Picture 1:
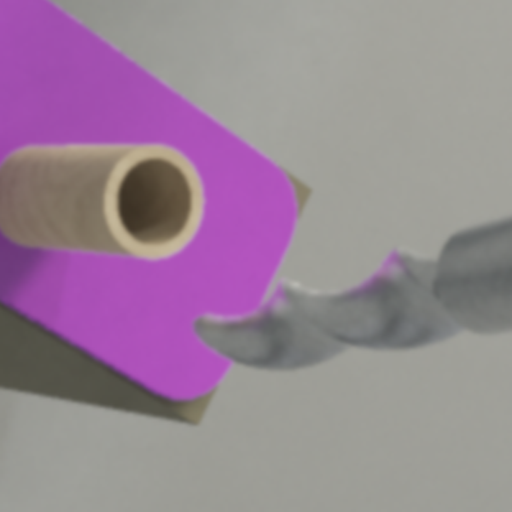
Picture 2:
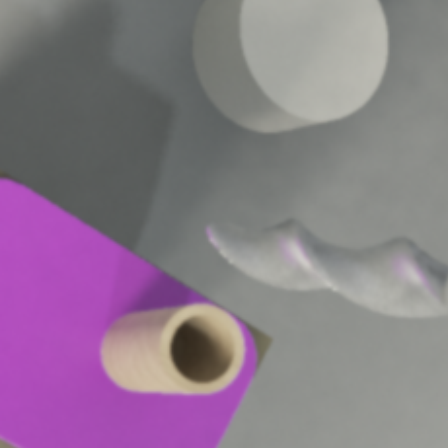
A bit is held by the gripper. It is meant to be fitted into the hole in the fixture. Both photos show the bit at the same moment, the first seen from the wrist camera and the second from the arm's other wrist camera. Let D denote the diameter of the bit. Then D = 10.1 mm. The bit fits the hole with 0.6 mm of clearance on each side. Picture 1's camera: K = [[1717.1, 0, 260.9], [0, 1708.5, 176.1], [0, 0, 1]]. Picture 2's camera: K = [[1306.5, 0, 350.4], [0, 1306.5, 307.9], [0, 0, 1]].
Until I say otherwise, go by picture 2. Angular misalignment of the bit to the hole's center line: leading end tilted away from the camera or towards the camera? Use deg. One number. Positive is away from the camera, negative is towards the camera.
-7
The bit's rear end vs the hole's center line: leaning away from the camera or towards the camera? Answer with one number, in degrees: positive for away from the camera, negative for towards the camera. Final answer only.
+7
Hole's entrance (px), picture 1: [154, 201]
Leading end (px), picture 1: [229, 338]
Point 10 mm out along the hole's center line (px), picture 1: [196, 203]
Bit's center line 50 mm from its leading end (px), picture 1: [447, 288]
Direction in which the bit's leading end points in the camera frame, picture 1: [-0.42, 0.18, 0.89]
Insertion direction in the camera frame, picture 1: [-0.56, -0.01, 0.83]
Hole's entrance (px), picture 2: [202, 349]
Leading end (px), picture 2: [233, 241]
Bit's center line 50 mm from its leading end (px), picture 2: [444, 285]
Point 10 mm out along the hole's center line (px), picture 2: [225, 348]
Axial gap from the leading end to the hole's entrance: 16 mm
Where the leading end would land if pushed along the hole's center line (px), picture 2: [196, 250]
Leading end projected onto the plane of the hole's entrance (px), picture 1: [159, 326]
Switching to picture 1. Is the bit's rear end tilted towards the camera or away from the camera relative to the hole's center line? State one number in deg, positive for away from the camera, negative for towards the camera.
-10
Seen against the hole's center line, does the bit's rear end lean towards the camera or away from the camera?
Towards
